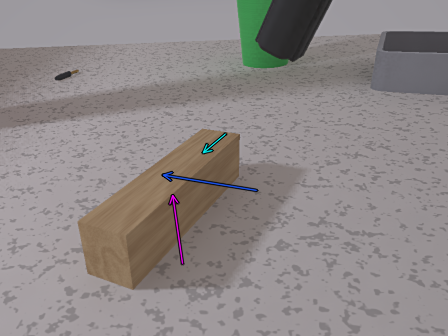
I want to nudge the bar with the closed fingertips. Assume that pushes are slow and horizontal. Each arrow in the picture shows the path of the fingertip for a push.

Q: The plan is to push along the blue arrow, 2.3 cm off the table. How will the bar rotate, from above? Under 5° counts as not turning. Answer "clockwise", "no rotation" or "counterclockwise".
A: counterclockwise
